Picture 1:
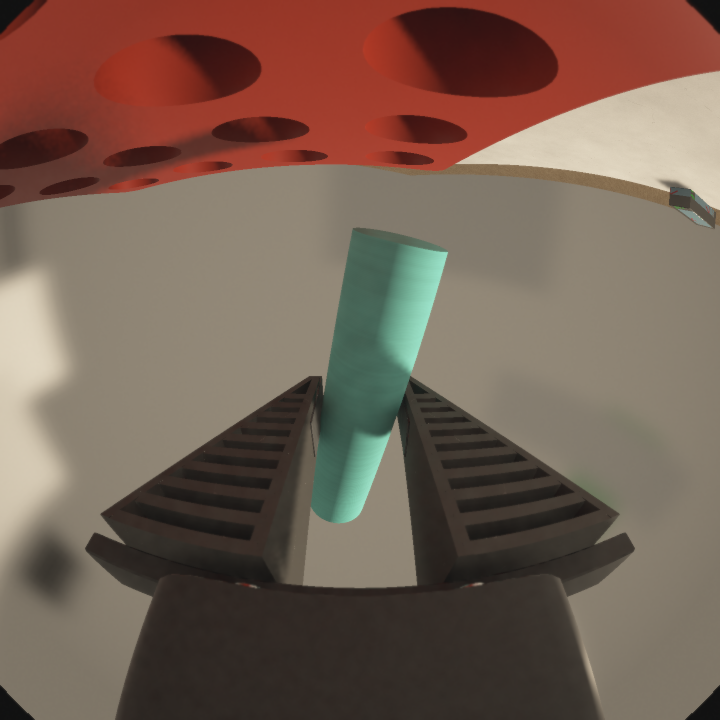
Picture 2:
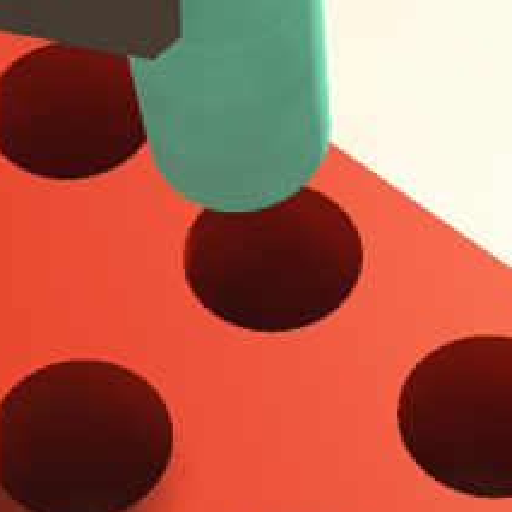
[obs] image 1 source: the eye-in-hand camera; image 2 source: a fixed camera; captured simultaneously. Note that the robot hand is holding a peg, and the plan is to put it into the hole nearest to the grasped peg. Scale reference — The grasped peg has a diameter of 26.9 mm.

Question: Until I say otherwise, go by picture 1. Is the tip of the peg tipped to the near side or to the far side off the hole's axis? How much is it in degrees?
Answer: 2° to the near side
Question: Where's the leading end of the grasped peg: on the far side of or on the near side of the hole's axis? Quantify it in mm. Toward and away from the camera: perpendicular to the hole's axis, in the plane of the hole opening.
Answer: 4.2 mm to the near side
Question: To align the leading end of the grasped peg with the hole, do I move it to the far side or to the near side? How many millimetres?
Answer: 4.2 mm to the far side
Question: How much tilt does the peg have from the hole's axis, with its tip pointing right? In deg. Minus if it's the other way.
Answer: 9
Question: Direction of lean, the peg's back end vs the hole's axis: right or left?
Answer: left
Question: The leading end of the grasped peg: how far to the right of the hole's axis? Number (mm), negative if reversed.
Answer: -2.5
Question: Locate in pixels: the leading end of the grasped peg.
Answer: [400, 238]
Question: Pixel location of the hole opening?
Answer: [416, 131]
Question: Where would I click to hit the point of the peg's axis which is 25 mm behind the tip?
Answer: [381, 319]
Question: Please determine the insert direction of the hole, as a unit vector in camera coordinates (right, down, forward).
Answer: [0.04, -0.89, -0.46]
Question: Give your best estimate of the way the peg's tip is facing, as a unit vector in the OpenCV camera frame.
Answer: [0.19, -0.85, -0.49]
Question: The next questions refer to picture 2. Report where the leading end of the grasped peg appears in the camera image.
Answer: [239, 128]
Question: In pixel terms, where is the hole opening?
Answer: [272, 255]
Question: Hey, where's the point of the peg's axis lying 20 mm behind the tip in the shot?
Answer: [228, 57]
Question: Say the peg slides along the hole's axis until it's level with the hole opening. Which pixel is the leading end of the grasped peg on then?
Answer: [242, 254]
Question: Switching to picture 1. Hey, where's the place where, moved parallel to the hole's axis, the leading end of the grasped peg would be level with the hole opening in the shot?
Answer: [407, 126]
